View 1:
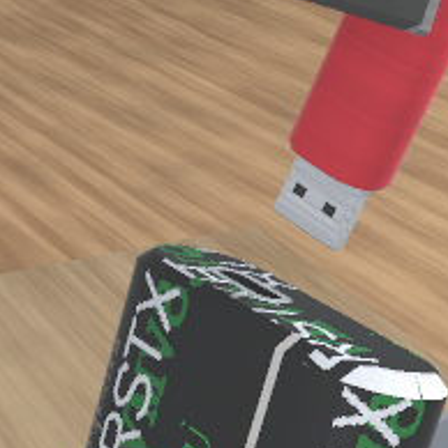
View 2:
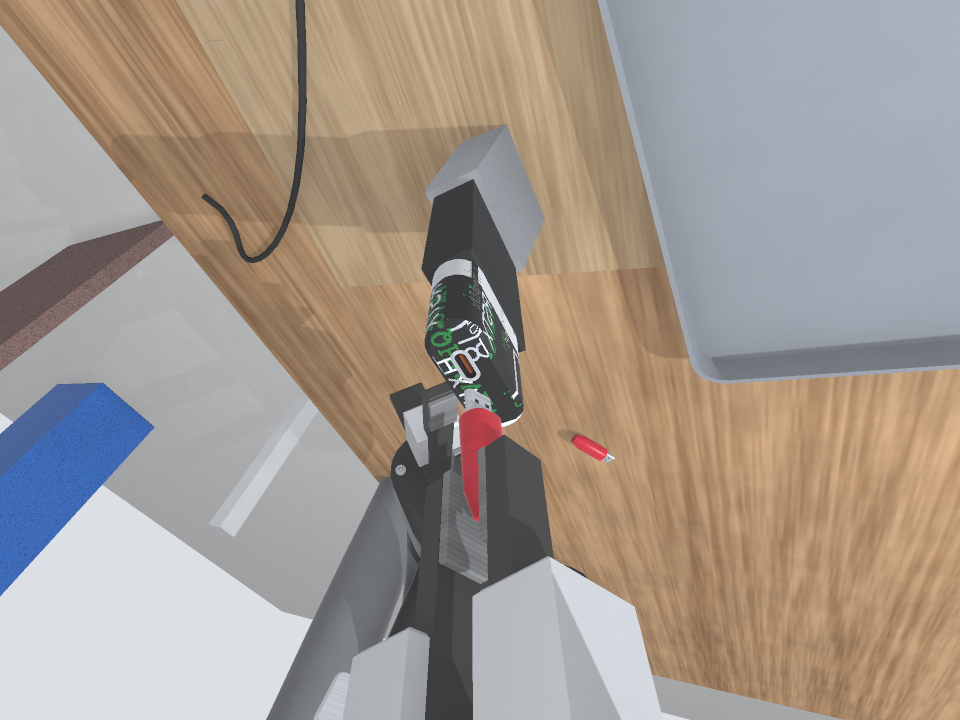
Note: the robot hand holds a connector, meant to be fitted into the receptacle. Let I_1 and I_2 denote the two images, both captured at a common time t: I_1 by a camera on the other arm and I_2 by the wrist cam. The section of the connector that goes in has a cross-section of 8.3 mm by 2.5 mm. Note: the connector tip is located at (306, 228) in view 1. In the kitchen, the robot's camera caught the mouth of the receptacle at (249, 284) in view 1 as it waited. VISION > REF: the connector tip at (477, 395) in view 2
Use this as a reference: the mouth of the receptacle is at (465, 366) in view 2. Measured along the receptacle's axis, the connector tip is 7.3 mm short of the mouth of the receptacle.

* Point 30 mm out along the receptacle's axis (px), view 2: (463, 455)
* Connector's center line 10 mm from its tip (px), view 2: (480, 429)
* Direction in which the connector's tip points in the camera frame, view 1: [-0.38, 0.80, 0.47]
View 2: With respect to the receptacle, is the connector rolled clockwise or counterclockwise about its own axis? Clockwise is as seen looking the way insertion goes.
Counterclockwise
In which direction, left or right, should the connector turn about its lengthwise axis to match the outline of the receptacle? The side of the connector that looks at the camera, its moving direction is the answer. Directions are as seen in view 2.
Right
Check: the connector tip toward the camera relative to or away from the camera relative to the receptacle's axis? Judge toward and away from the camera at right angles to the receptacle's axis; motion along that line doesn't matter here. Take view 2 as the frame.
Away
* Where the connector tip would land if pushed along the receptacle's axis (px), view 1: (285, 300)
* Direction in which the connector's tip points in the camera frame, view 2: [-0.08, -0.77, 0.63]
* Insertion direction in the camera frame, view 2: [0.00, -0.62, 0.78]
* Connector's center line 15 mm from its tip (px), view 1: (373, 88)
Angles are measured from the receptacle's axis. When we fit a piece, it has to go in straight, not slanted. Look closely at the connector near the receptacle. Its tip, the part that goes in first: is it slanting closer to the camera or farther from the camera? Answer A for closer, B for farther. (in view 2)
A
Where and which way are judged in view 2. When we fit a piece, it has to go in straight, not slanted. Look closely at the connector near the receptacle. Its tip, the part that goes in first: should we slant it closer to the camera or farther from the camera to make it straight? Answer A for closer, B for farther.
B
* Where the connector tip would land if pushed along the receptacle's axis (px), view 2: (477, 376)
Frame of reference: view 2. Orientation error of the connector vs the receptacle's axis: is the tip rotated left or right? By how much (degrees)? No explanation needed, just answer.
Left, 5°
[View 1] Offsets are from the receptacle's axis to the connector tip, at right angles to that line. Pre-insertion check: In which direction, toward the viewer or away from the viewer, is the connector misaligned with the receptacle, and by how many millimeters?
Toward the viewer, 2.4 mm
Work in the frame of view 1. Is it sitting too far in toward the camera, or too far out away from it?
Too far in toward the camera
